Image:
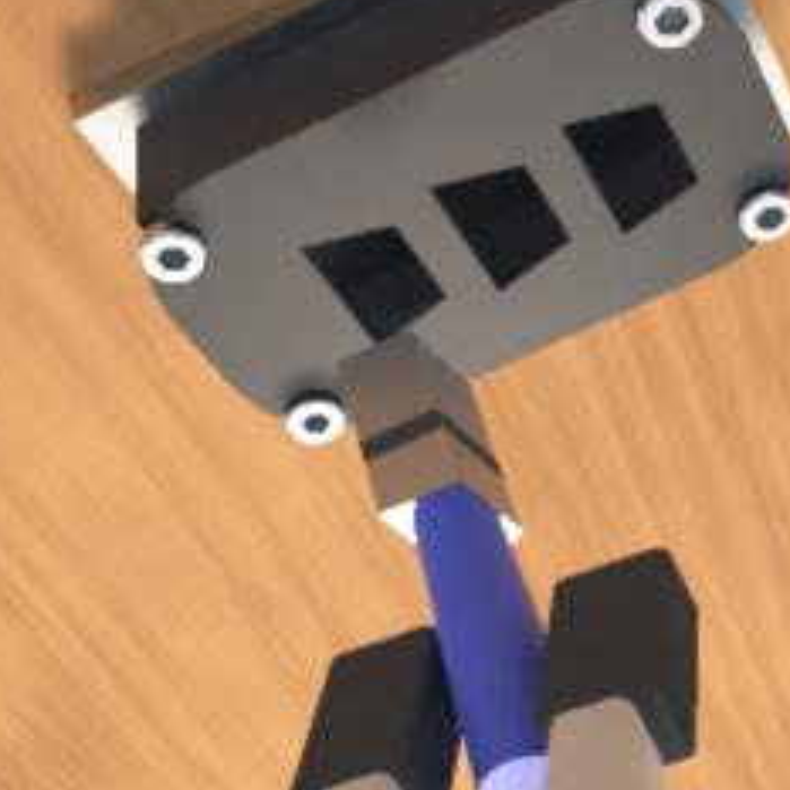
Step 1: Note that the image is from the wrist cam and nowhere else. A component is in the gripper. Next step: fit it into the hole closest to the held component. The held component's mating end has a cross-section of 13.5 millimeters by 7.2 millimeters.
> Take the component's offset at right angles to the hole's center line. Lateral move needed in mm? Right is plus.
-1.4 mm

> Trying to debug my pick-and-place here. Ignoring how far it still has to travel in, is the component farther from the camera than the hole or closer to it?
Closer

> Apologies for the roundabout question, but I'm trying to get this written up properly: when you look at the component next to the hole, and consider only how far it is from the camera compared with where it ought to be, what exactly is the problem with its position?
It's too close to the camera

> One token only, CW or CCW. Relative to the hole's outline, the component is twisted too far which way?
CCW

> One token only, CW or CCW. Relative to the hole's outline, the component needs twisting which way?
CW

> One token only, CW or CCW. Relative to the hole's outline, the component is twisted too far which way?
CCW

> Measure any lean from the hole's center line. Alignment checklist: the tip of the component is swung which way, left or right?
left

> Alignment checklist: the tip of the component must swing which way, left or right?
right

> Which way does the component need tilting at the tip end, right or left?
Right
